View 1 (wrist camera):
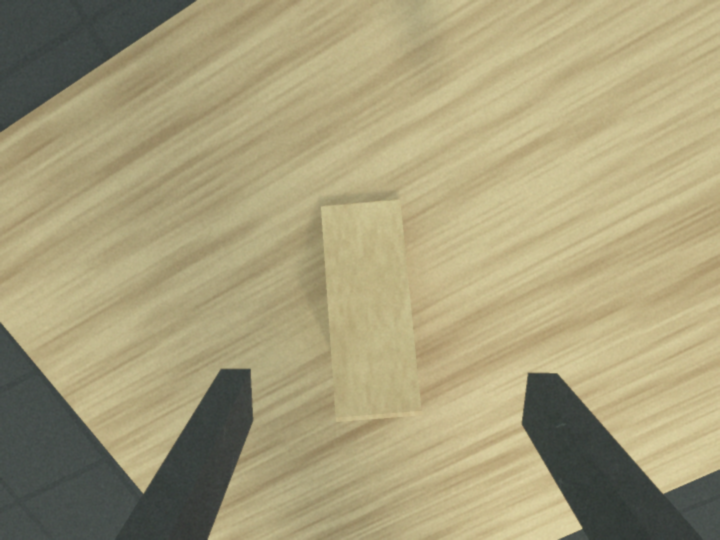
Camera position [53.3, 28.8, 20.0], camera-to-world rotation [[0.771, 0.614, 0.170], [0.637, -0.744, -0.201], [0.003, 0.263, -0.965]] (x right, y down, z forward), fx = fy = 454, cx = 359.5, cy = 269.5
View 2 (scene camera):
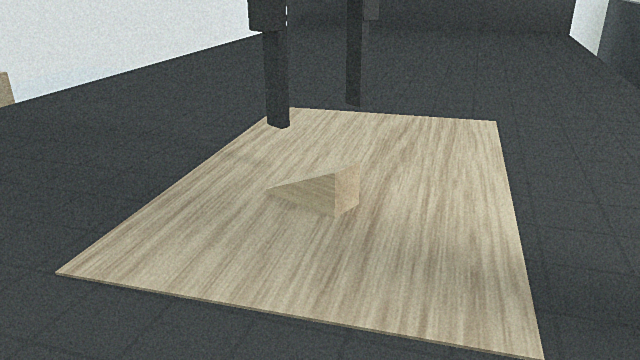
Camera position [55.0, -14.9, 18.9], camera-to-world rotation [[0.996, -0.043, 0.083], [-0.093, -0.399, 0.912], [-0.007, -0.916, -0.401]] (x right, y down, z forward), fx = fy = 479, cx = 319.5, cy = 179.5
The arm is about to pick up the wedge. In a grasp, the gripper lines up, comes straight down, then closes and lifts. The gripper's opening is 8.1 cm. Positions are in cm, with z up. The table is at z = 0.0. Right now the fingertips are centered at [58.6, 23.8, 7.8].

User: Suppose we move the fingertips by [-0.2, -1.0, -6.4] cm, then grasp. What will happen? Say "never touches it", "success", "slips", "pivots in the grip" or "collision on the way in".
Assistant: success

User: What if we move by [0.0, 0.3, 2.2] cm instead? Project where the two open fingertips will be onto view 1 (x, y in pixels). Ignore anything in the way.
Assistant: [239, 431] and [560, 435]

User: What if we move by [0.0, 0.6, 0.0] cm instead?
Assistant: [265, 378] and [537, 382]

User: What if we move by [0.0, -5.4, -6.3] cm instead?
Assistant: [214, 401] and [391, 403]

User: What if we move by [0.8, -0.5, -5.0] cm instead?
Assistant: [290, 348] and [486, 351]

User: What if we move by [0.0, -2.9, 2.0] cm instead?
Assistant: [172, 506] and [471, 509]

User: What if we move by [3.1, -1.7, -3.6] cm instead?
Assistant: [310, 419] and [515, 422]
